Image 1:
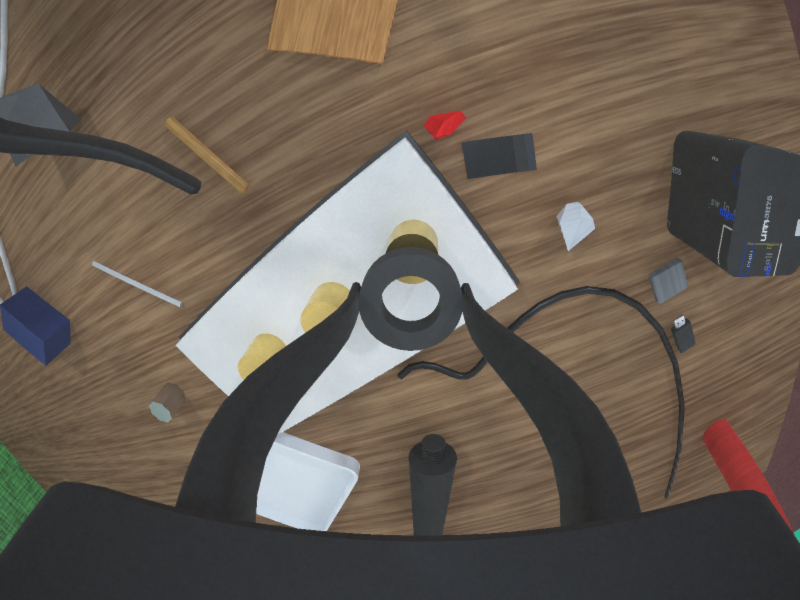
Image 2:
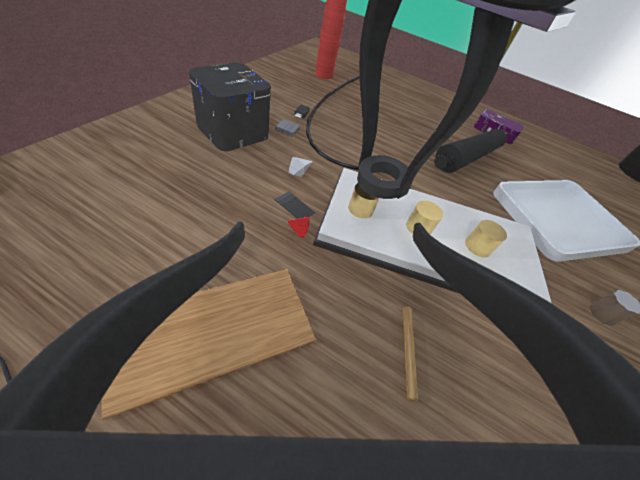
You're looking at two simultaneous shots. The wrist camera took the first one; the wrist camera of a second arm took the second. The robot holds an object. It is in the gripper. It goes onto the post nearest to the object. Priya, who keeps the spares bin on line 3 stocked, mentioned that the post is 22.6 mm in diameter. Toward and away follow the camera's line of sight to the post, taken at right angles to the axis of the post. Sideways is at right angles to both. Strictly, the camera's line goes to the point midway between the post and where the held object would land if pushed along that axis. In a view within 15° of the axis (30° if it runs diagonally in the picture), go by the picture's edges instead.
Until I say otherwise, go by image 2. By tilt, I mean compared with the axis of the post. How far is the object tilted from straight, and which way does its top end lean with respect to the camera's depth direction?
2 degrees, top end toward the camera
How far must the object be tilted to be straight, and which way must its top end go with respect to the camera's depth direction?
2 degrees, top end away from the camera
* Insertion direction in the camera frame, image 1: [0.07, -0.46, 0.89]
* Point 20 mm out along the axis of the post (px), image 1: [409, 279]
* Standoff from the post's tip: 4 mm
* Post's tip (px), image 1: [411, 259]
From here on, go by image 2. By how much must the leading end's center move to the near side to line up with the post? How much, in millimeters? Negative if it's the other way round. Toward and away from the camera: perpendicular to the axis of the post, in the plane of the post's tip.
12
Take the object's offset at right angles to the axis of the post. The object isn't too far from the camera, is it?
Yes, it is.
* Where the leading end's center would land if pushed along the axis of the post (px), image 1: [411, 290]
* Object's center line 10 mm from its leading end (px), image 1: [410, 304]
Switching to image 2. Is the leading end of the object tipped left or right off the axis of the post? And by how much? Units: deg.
Right, 4°
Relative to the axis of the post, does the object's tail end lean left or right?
Left
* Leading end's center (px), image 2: [382, 181]
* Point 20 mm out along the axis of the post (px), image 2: [375, 170]
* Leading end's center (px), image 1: [410, 294]
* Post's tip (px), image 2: [368, 190]
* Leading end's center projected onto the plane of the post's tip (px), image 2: [380, 185]
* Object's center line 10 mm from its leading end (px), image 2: [385, 172]
